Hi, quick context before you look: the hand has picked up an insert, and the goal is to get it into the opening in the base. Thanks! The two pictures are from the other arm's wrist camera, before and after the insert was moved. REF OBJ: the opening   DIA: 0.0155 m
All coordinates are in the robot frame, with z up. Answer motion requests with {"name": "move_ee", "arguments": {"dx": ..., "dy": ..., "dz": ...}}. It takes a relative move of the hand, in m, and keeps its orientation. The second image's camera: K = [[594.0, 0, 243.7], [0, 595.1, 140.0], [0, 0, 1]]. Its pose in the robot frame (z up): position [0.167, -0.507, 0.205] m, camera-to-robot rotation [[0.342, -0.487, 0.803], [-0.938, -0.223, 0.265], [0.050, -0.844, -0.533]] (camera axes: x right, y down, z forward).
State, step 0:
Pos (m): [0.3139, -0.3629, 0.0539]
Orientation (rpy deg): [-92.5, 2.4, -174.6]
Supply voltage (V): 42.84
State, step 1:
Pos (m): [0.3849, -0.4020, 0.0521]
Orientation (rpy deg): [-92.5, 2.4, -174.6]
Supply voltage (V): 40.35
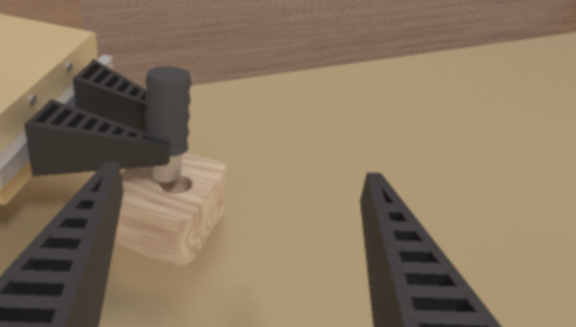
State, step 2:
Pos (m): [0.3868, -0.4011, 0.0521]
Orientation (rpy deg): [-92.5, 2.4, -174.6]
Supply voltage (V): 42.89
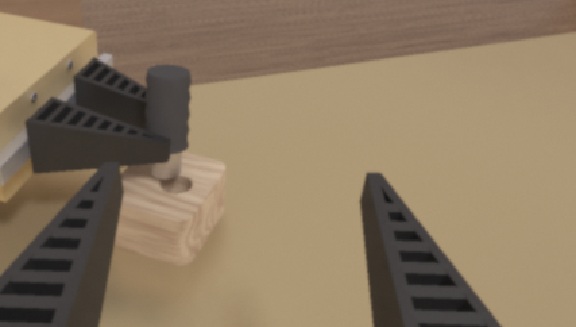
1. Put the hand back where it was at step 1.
{"name": "move_ee", "arguments": {"dx": -0.0019, "dy": -0.0009, "dz": 0.0000}}
